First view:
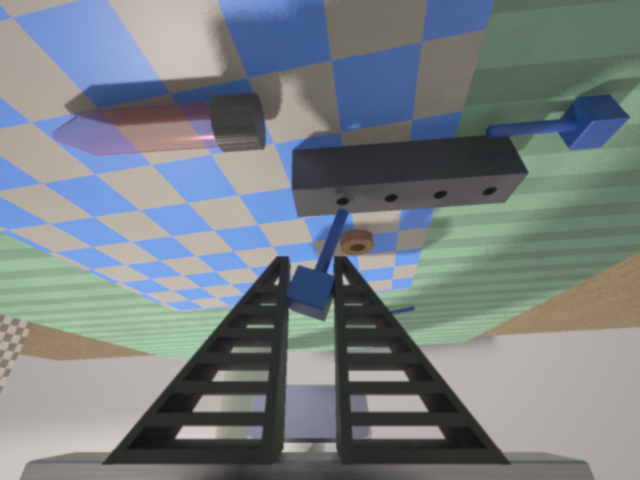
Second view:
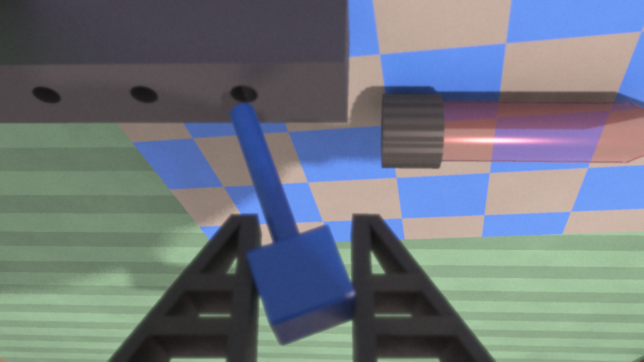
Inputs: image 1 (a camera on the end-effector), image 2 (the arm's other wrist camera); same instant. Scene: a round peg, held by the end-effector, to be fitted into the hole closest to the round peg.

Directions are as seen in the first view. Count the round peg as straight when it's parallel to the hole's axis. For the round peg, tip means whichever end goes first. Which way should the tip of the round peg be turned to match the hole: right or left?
Left
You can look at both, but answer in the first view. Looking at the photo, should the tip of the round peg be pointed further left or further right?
It should be pointed further left.
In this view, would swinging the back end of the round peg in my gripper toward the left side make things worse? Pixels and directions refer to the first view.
Yes
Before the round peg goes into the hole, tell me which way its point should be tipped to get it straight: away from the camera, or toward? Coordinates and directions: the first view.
Toward
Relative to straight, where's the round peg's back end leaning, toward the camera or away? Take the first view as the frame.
It's leaning toward the camera.
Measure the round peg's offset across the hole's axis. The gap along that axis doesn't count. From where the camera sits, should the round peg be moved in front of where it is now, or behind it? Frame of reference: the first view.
in front
